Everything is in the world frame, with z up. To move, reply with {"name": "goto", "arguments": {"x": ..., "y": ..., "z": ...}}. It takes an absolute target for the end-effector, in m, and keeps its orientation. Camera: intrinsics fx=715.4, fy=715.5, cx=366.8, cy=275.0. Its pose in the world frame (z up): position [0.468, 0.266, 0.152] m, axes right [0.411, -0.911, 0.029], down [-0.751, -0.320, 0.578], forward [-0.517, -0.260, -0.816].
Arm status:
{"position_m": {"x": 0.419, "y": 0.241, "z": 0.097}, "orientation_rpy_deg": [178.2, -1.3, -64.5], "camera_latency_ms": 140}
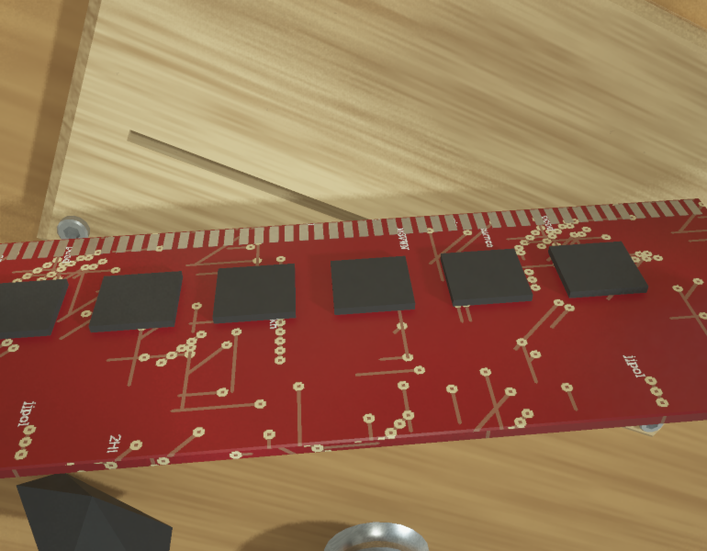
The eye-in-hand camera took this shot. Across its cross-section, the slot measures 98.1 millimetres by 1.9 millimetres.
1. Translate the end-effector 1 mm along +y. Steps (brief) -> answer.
Now at {"x": 0.419, "y": 0.241, "z": 0.097}
Move by {"x": 0.000, "y": 0.001, "z": 0.000}
x: 0.419 + 0.000 = 0.419
y: 0.241 + 0.001 = 0.242
z: 0.097 + 0.000 = 0.097
Answer: {"name": "goto", "arguments": {"x": 0.419, "y": 0.242, "z": 0.097}}
